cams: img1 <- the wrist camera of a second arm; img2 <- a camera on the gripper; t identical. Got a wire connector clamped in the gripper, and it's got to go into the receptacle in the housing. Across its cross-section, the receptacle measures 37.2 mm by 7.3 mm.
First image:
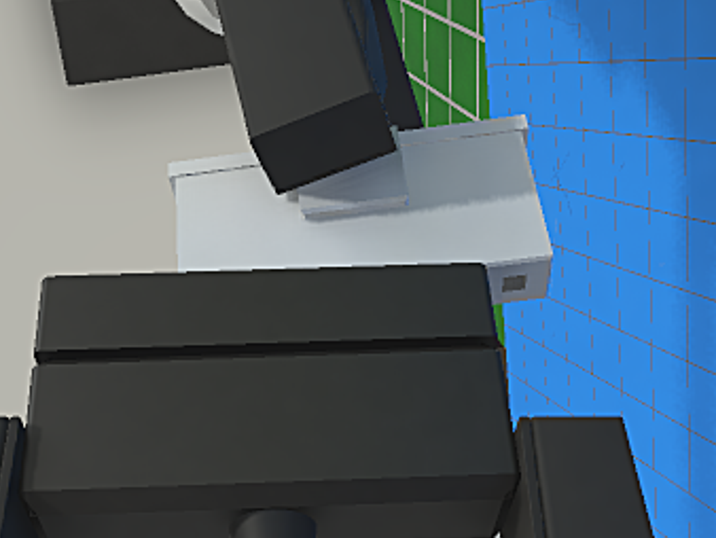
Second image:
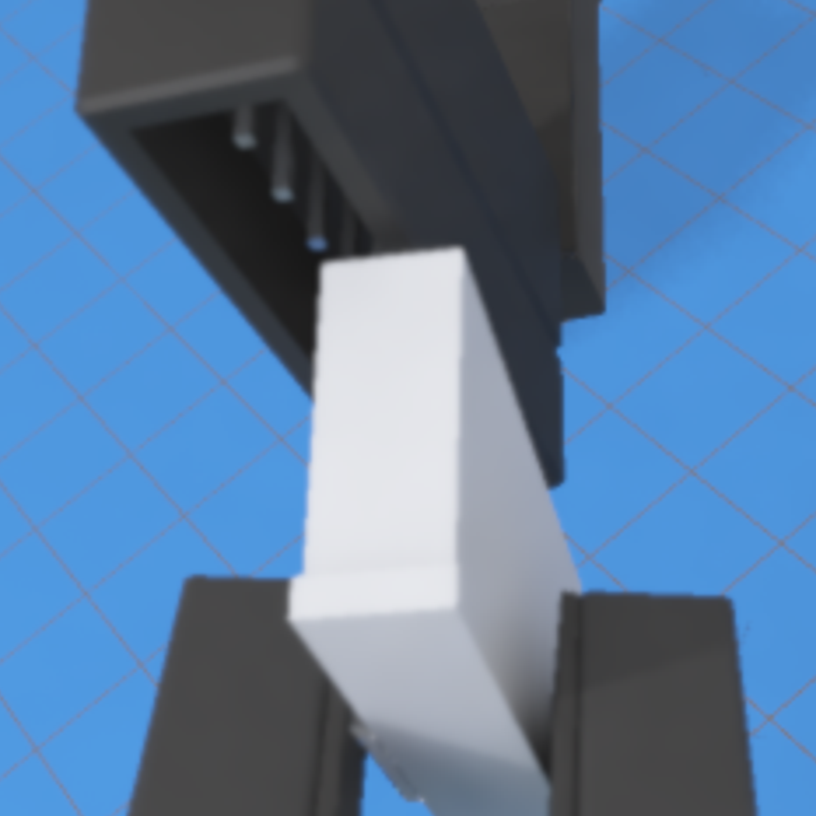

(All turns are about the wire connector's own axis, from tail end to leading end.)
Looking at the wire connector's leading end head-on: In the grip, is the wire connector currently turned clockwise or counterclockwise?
clockwise
